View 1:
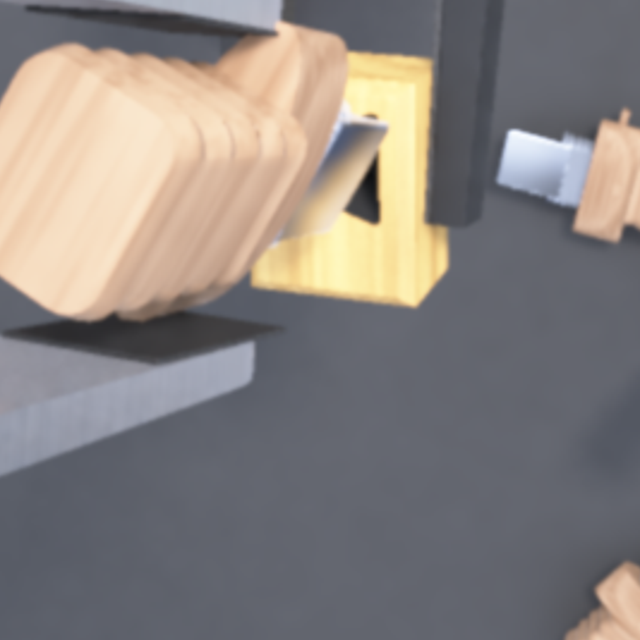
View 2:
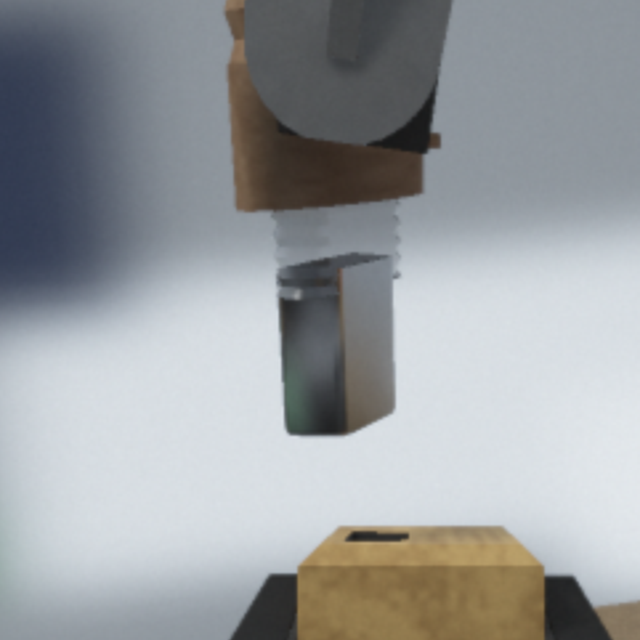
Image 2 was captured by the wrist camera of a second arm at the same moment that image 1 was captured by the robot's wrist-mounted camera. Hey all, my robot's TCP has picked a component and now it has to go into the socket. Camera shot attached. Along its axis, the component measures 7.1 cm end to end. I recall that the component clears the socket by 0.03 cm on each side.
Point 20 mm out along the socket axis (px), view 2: (378, 389)
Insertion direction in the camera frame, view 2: [0.00, 1.00, 0.01]
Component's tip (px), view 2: (347, 421)
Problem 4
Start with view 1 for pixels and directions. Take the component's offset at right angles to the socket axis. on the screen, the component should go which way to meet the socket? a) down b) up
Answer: a
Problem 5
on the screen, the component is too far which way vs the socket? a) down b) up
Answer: b
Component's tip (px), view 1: (340, 166)
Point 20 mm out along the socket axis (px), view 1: (305, 208)
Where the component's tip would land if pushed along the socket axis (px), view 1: (377, 138)
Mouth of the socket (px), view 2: (378, 536)
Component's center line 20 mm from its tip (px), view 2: (341, 266)
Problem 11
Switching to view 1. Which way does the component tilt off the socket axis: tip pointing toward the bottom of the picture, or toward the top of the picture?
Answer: Down
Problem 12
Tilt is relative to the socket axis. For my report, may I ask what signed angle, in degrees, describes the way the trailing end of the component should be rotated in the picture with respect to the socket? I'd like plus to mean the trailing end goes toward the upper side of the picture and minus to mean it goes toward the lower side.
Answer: -16°
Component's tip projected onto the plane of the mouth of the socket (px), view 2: (347, 539)
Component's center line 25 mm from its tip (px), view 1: (271, 170)
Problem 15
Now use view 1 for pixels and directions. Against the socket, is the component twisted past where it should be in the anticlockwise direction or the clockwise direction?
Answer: clockwise
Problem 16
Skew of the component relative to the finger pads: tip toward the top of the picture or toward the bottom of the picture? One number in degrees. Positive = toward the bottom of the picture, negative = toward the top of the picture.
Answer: 0
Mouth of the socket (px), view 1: (356, 168)
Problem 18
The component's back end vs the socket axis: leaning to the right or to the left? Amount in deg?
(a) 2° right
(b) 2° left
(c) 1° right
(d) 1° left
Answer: a
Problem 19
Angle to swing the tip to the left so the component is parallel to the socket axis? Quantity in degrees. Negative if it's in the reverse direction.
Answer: -2
